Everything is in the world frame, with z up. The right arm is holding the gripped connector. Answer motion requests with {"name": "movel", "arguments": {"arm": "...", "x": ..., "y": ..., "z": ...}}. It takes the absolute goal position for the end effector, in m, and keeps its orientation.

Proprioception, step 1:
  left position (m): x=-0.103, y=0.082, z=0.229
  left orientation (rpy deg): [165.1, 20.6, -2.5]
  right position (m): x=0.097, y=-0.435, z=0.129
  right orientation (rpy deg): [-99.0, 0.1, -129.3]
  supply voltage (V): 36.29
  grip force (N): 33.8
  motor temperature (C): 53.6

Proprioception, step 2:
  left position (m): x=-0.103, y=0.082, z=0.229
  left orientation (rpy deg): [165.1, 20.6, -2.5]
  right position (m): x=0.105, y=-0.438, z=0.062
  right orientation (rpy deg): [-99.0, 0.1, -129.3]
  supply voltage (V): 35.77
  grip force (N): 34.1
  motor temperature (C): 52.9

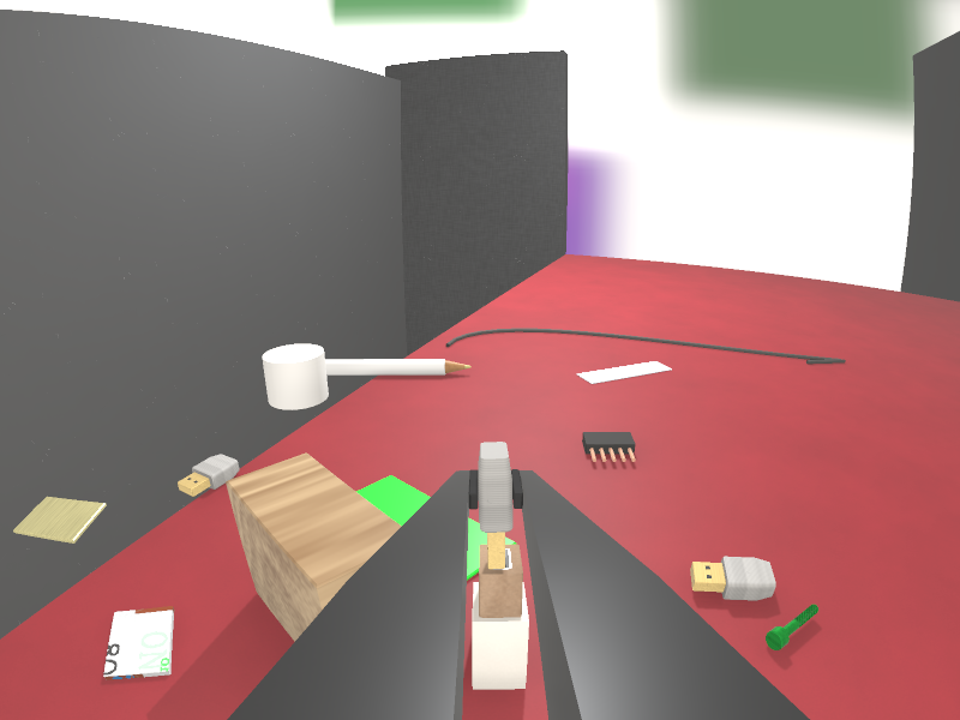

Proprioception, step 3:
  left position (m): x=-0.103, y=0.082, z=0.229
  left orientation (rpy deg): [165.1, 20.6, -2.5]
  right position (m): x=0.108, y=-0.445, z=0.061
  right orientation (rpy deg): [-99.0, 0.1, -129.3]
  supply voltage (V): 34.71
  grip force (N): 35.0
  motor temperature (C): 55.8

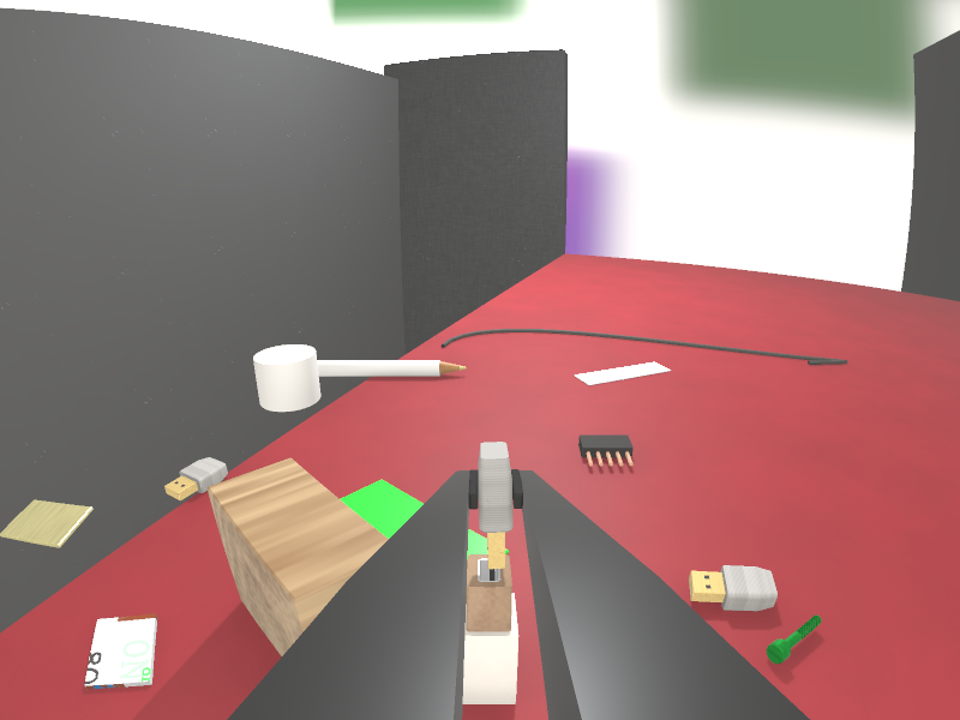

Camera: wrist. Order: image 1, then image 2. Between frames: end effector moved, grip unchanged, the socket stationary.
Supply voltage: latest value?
34.71 V
